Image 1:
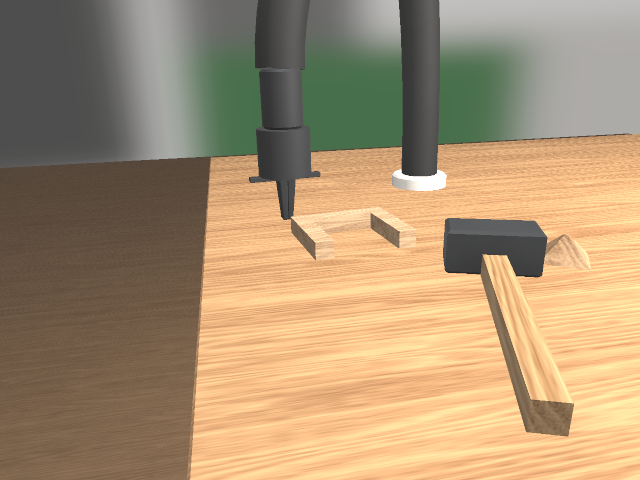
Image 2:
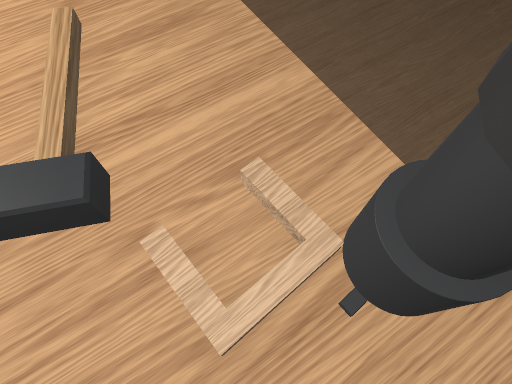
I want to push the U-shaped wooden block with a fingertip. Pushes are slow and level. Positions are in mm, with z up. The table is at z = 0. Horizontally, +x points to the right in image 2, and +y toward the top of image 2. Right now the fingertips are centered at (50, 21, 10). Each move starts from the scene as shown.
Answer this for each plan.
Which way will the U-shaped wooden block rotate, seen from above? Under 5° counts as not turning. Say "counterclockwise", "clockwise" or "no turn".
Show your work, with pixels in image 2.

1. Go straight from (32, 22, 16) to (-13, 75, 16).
Center of mass: (251, 256)
Path: (345, 275) to (282, 209)
Looking along the push, its line passes 43 mm right of the center of mass.
Pushing on the right turns it counterclockwise.
Answer: counterclockwise

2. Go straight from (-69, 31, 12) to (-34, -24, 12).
Center of mass: (251, 256)
Path: (209, 264) to (255, 344)
Looking along the push, its line passes 30 mm right of the center of mass.
Pushing on the right turns it counterclockwise.
Answer: counterclockwise
